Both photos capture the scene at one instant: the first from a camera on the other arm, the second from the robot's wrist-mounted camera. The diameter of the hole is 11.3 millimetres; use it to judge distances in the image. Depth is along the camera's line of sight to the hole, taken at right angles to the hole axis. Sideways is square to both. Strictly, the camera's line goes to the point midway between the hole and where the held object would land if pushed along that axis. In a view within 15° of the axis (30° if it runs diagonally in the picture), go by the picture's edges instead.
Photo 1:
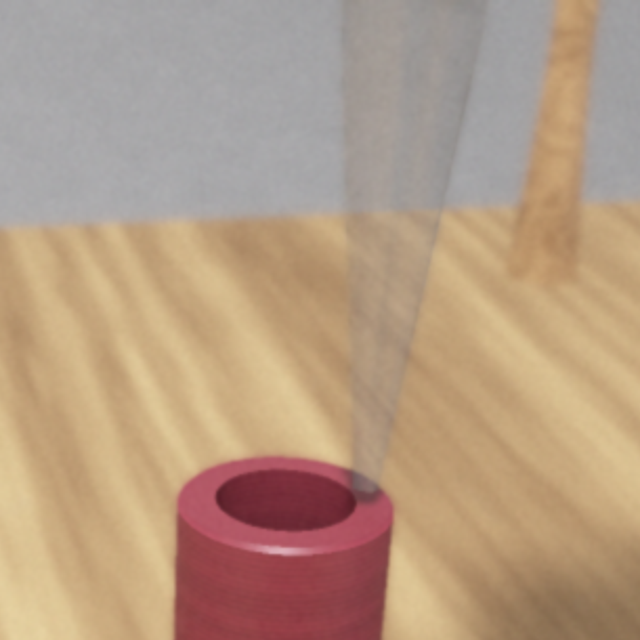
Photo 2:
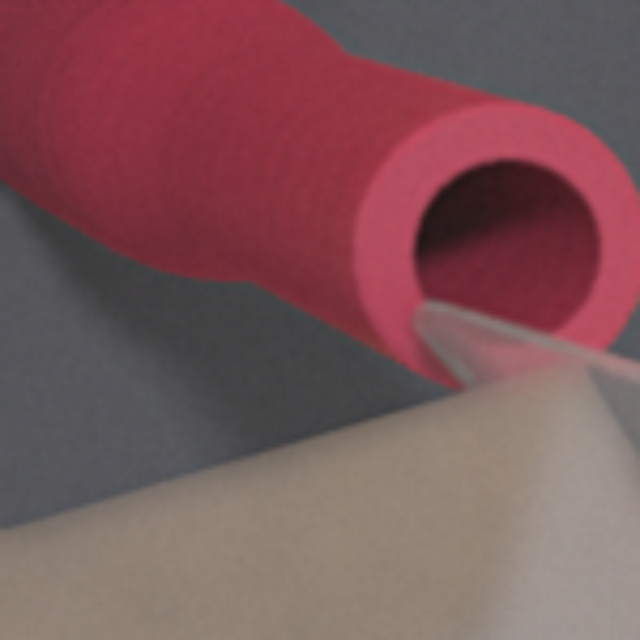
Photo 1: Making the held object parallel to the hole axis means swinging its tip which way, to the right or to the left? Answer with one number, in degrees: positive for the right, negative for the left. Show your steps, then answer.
Tip at (365, 486)
30 mm back along its center line: (404, 94)
If it were straight, that would be at (399, 99)
The difference has a component of 6.0 px to the right
At about 14.2 px/mm, that's 6.0 / 14.2 = 0.4 mm
Its back end leans asin(0.4 / 30) = 1° that way, so its tip points to the left
So: 1
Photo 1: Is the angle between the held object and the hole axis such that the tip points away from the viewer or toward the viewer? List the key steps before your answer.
If it were straight, the held object would be seen about 65° from end-on
It's seen about 69° from end-on
Its back end leans 69 - 65 = 4° away from the viewer, so its tip points toward the viewer
So: toward
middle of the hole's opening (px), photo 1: (285, 499)
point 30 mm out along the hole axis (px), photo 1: (309, 116)
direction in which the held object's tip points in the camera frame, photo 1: [-0.05, 0.89, 0.45]
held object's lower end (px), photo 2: (430, 319)
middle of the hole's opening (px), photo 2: (509, 252)
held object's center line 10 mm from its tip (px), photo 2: (501, 364)
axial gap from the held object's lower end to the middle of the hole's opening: 1.4 mm
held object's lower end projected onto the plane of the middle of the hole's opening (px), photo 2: (421, 315)
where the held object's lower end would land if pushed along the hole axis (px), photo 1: (364, 502)
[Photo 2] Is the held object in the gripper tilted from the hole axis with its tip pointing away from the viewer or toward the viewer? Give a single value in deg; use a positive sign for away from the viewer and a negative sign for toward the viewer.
-3
